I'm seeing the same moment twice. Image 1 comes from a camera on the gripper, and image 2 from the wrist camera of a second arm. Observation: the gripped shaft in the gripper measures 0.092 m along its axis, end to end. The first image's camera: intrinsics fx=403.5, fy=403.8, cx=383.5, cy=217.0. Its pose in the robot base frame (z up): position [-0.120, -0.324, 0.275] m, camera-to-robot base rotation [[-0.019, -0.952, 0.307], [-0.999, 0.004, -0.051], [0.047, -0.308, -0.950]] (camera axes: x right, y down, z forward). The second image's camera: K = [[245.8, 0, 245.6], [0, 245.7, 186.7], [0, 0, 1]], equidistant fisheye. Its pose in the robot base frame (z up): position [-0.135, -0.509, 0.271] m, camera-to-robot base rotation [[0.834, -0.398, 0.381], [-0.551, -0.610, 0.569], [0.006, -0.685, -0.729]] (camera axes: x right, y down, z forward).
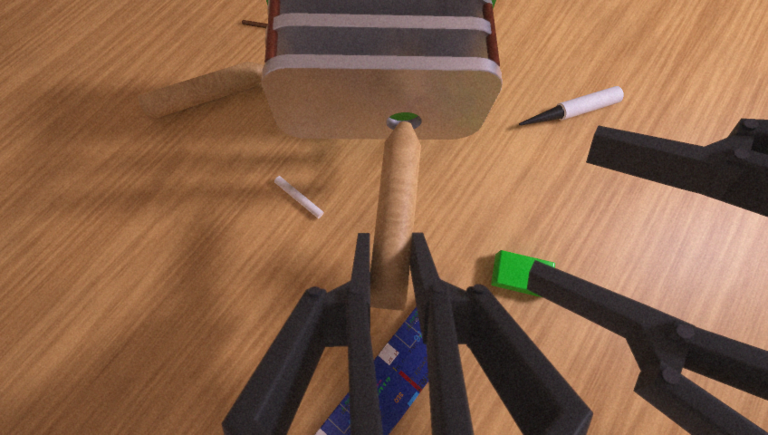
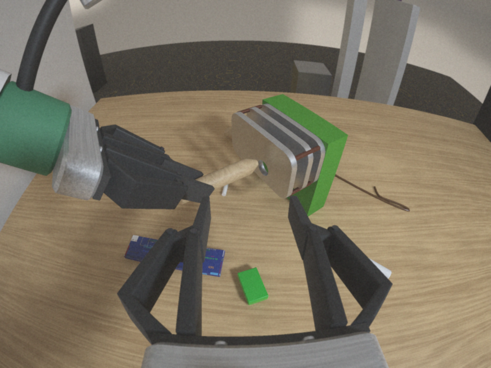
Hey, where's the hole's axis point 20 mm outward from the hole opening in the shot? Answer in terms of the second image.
(248, 174)
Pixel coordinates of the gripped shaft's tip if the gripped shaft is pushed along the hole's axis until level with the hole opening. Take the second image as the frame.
(263, 159)
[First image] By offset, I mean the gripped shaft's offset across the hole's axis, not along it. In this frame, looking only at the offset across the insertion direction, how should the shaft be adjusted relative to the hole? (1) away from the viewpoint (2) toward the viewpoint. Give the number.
1
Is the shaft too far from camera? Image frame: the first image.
No
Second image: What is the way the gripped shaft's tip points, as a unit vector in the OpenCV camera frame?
[0.89, -0.40, 0.22]
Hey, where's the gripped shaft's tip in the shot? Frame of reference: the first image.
(404, 124)
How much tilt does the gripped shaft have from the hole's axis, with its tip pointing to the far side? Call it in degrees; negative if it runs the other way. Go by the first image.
-6
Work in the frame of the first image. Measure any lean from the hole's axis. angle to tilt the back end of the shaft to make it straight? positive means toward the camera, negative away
+6°
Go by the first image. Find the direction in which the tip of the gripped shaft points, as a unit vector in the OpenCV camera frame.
[0.10, -0.97, 0.20]
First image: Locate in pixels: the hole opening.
(403, 122)
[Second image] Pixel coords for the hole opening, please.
(263, 168)
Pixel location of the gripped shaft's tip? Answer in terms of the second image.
(257, 162)
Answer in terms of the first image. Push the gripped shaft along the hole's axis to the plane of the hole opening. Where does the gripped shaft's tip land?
(404, 110)
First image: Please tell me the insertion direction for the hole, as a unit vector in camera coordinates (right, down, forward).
[-0.02, -0.95, 0.31]
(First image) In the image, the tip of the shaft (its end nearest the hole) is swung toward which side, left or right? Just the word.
right
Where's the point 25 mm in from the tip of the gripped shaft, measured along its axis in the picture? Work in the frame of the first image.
(400, 170)
